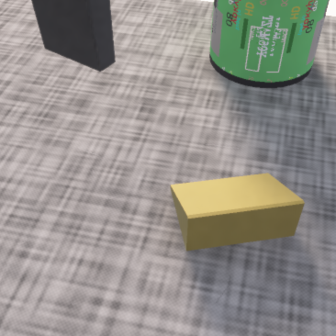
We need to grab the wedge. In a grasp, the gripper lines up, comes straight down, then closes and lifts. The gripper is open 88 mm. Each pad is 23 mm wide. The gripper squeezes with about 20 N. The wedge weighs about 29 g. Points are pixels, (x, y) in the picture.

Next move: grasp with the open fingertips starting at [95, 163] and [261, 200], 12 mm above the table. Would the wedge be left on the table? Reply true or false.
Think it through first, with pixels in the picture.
Way in: a finger hits the wedge at [276, 203].
Answer: true
